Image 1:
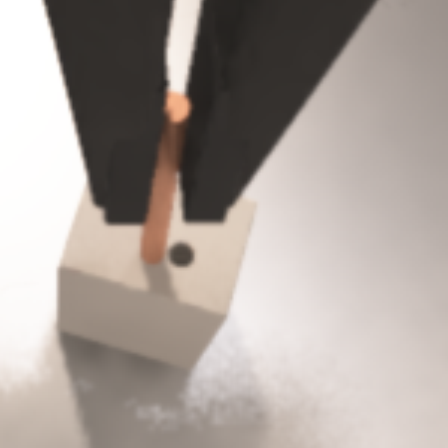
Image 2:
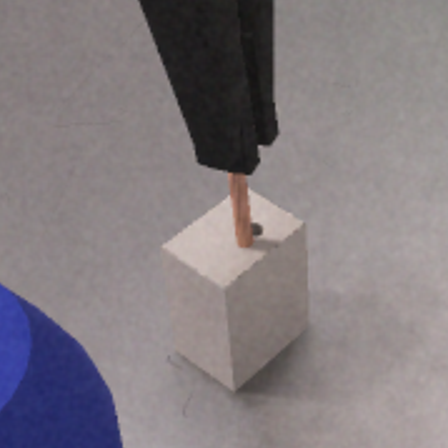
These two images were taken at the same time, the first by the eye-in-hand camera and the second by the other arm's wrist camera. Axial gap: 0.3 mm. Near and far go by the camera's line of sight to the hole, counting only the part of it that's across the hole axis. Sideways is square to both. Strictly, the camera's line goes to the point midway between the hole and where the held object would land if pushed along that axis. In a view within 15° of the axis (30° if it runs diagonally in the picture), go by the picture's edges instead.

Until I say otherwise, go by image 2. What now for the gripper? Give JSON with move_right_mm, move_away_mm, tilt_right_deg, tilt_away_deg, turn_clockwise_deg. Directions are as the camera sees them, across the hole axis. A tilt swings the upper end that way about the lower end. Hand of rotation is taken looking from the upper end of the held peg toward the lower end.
{"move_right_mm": 2.5, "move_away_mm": 4.0, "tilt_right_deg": 2, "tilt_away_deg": 3, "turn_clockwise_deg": 0}
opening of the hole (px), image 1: (181, 254)
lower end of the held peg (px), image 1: (152, 252)
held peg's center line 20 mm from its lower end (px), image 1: (158, 205)
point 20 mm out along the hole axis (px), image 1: (200, 207)
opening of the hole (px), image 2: (254, 229)
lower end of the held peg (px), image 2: (245, 241)
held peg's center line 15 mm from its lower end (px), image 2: (239, 199)
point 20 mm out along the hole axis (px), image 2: (250, 169)
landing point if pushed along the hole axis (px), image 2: (245, 242)
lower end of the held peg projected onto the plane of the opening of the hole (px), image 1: (152, 253)

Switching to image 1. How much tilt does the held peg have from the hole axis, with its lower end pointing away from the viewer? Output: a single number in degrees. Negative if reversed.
1

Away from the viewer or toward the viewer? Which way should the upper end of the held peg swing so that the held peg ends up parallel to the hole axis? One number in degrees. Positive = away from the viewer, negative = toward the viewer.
1
